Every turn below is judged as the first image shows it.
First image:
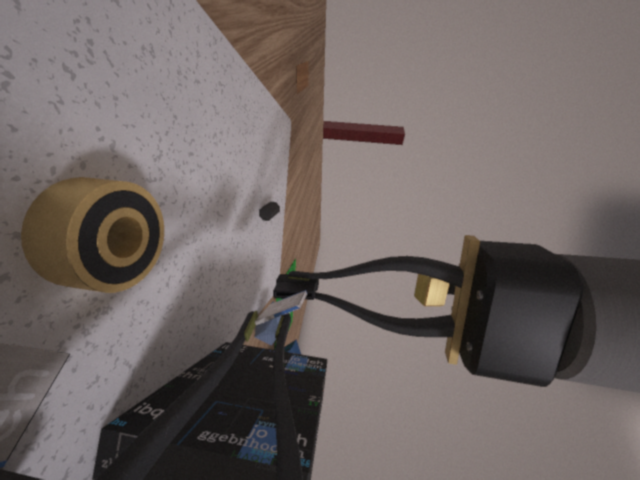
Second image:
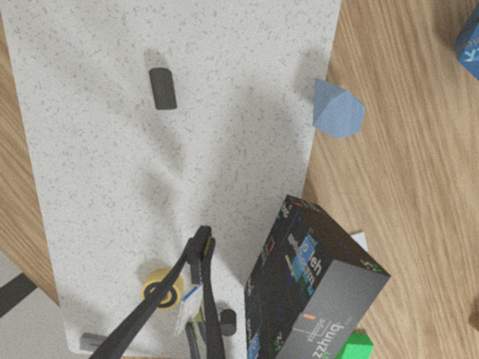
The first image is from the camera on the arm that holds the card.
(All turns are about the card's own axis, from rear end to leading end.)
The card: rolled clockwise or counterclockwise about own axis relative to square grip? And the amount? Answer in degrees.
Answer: Counterclockwise, 23°
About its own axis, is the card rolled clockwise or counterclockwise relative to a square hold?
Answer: Counterclockwise
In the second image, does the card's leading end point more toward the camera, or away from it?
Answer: Toward
